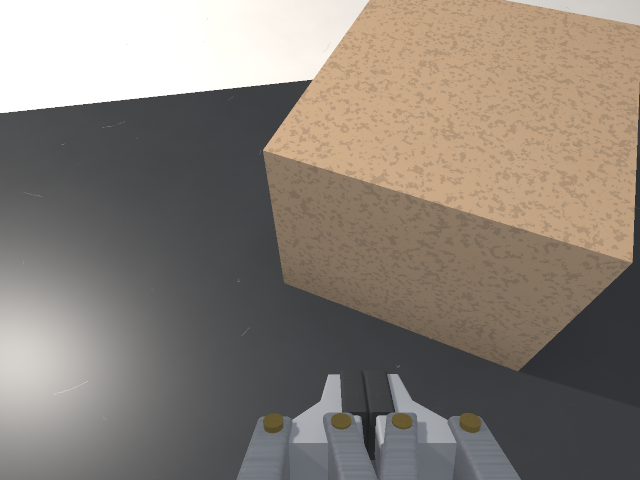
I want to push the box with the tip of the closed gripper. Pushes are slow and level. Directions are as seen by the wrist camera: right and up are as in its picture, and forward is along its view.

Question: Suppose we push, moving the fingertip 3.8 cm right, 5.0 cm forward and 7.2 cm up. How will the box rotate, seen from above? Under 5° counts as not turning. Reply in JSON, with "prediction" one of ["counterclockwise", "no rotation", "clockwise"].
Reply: {"prediction": "no rotation"}
